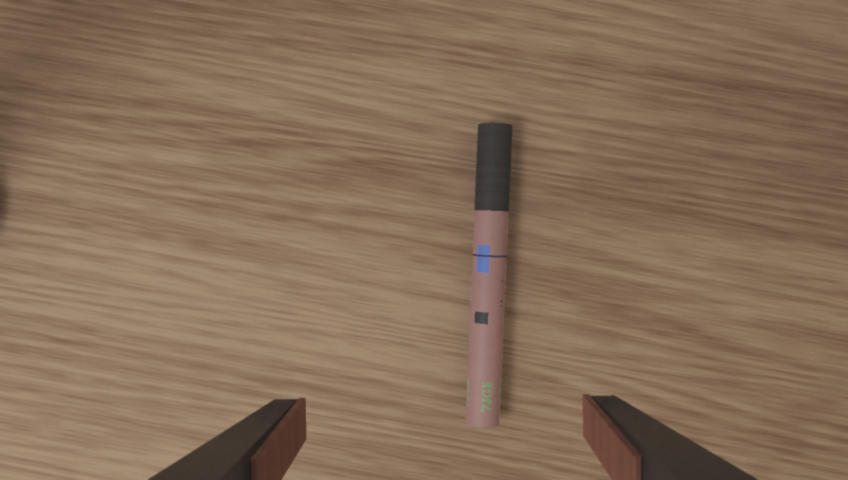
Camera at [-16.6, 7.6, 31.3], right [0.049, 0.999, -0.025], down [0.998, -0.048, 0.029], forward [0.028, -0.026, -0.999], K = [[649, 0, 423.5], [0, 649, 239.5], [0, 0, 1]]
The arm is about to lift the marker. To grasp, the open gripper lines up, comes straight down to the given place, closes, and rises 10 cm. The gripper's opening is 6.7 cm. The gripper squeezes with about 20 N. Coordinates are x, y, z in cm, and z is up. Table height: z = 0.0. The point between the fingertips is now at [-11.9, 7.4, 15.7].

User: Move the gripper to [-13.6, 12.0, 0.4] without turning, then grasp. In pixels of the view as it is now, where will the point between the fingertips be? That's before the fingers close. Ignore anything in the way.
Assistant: [535, 280]

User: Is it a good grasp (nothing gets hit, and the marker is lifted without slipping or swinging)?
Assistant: Yes

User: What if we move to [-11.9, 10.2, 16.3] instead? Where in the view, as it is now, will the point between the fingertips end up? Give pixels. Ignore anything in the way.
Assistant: [560, 419]

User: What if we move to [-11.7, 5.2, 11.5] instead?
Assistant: [369, 383]
